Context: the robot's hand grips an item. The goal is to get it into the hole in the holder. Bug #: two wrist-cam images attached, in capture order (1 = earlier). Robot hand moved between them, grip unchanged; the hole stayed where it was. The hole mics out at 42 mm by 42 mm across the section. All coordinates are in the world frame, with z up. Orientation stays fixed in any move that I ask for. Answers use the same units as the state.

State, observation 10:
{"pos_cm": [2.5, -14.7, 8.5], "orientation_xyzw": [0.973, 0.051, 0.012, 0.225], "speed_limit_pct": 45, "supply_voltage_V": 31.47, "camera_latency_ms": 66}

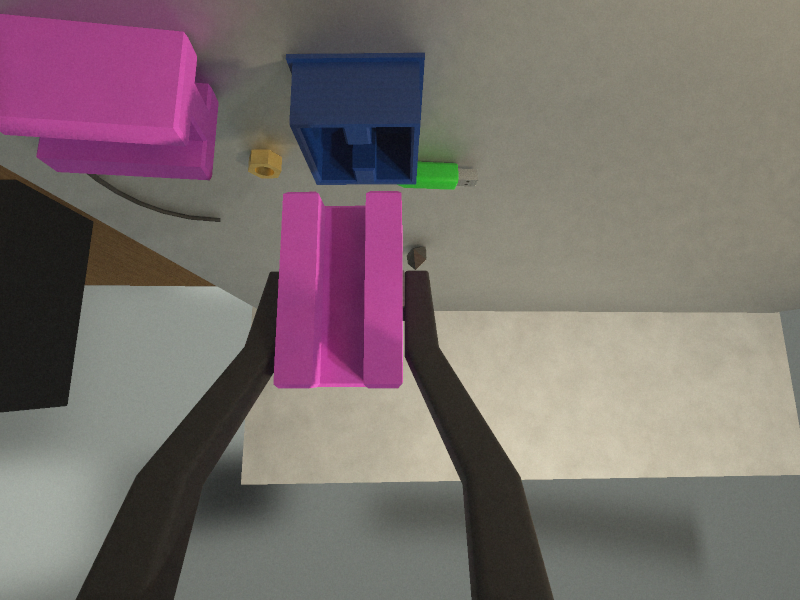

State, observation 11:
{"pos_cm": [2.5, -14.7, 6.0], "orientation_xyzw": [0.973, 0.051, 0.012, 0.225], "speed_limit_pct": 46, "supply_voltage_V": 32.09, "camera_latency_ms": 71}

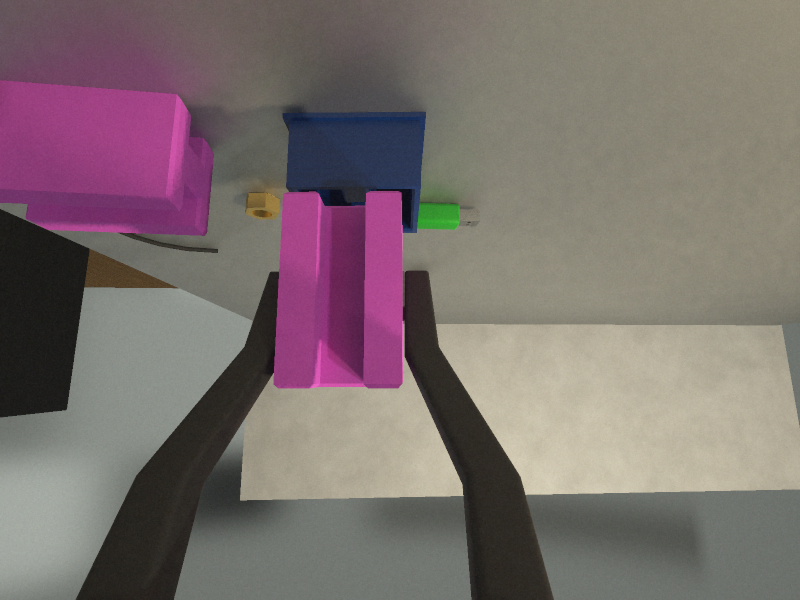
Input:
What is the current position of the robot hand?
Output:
[2.5, -14.7, 6.0]
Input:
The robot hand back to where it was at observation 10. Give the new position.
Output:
[2.5, -14.7, 8.5]
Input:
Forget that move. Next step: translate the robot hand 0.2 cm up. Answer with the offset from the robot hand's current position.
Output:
[0.0, 0.0, 0.2]
